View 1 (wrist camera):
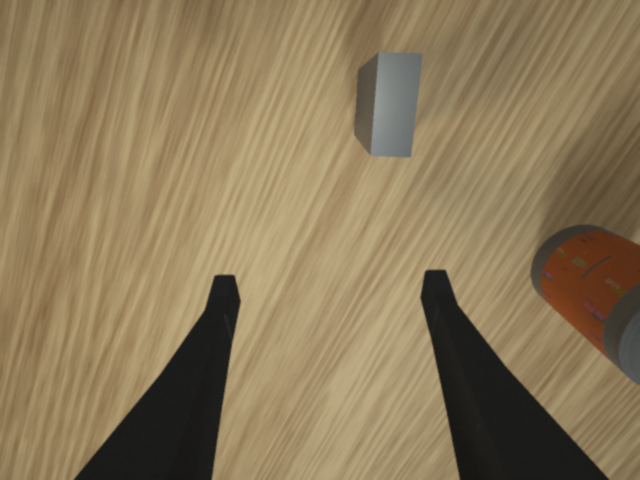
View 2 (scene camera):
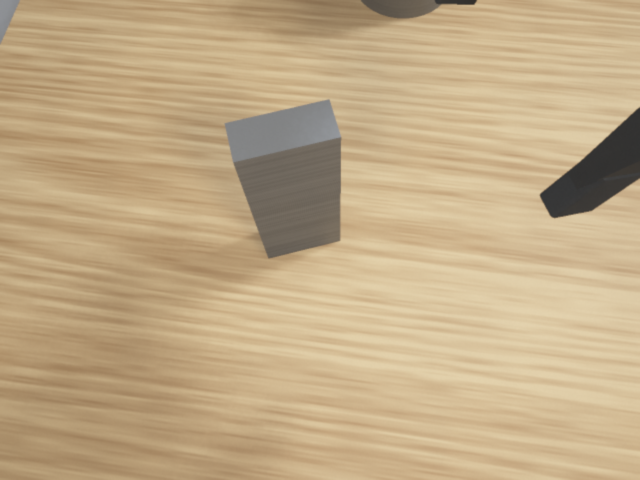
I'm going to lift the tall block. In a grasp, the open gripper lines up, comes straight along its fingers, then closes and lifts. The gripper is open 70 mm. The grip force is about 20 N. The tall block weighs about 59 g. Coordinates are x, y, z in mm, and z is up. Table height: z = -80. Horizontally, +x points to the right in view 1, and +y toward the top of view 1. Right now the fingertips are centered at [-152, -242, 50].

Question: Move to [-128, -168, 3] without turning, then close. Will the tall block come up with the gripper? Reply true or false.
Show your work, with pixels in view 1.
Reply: Open fingertips: [304, 85] and [468, 79]
Their height above the table: 83 mm
Way in: clear.
The fingers overlap it by 21 mm from their tips.
Width at the pads: 17 mm
Once gripped, the pads press on it head-on.
Weight: about 59 g
Center of mass: [379, 104]
The pads can hold that.
Answer: true
